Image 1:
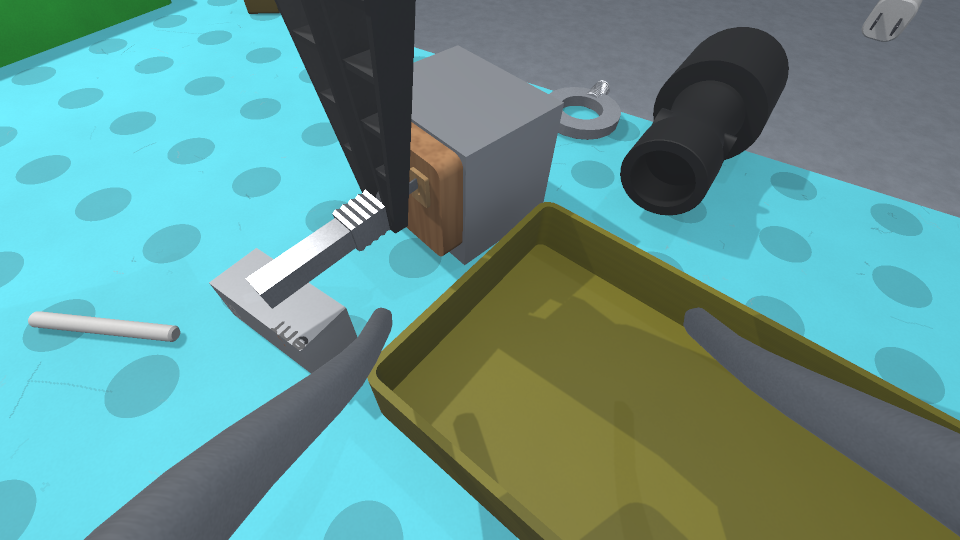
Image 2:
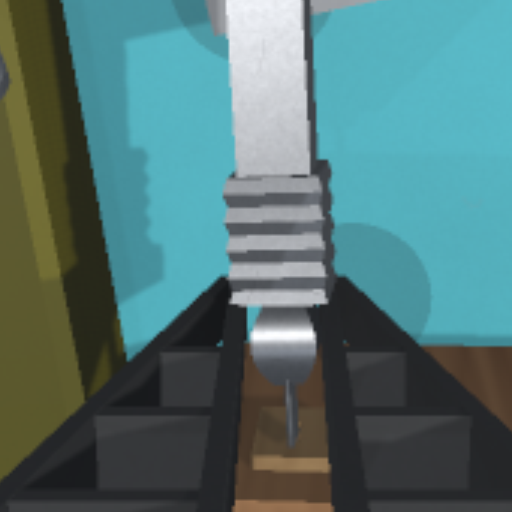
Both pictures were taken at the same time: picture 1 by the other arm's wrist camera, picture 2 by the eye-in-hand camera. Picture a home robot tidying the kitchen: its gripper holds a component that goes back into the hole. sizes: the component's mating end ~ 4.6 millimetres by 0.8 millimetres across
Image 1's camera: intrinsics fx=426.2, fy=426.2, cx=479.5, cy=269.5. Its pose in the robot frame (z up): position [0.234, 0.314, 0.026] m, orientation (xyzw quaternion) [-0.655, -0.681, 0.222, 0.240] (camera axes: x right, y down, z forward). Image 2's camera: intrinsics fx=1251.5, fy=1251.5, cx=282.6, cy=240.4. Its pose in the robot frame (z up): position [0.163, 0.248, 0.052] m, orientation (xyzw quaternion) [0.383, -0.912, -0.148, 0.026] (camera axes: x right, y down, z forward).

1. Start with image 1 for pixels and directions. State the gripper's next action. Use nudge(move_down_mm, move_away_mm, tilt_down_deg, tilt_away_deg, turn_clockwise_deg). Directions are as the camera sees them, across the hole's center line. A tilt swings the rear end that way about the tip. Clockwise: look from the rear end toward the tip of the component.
nudge(1.8, 1.9, -5, -1, -3)
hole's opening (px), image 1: (418, 188)
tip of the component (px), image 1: (416, 183)
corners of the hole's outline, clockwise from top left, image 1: (416, 182), (418, 184), (419, 195), (417, 193)
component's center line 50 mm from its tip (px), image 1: (282, 277)
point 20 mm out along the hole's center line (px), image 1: (367, 217)
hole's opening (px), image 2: (295, 431)
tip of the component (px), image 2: (293, 439)
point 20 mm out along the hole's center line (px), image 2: (295, 250)
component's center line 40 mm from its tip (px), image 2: (272, 49)
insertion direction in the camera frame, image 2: [0.00, 0.96, 0.29]
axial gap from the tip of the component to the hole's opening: 0.0003 m
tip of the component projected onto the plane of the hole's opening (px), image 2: (293, 442)
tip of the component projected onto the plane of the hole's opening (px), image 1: (417, 182)
